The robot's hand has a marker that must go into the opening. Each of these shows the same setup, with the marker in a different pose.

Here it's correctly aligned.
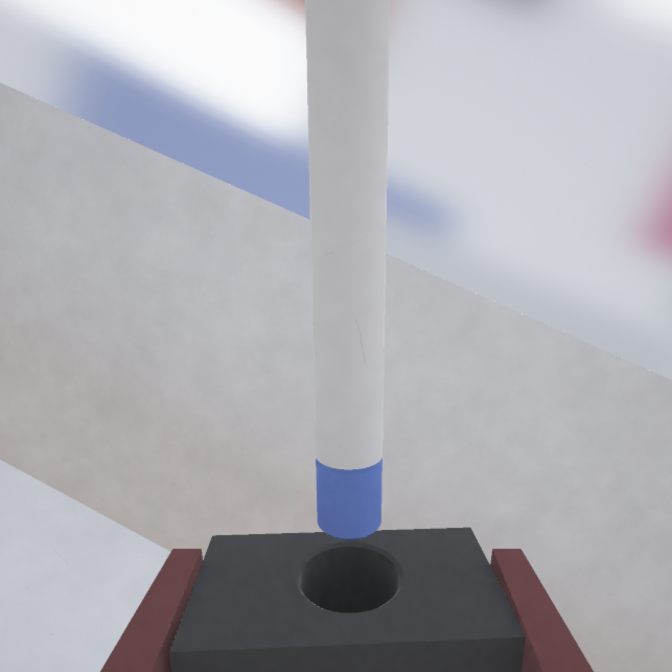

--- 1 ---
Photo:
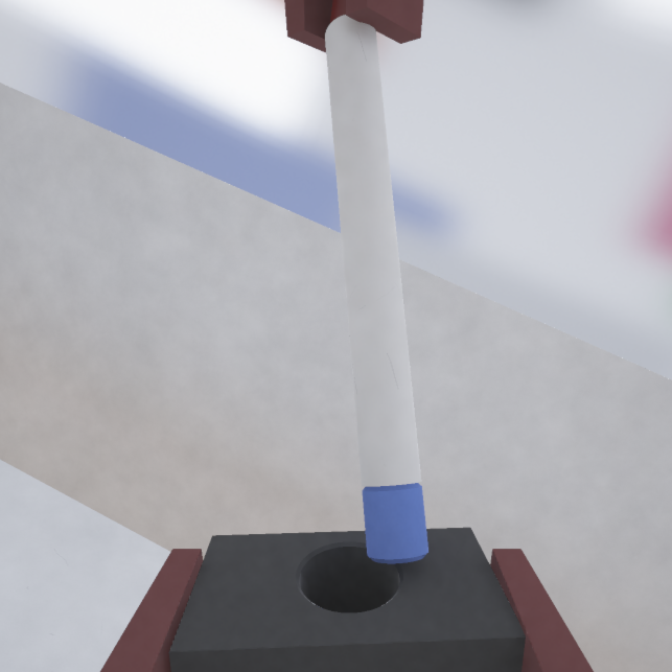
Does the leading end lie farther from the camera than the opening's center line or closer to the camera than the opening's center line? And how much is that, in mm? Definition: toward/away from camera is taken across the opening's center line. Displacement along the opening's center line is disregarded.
farther, 2.4 mm

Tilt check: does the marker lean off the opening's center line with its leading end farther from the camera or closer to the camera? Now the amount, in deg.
closer, 25°

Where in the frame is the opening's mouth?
[349, 573]

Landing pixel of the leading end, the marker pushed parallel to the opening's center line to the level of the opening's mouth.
[397, 567]
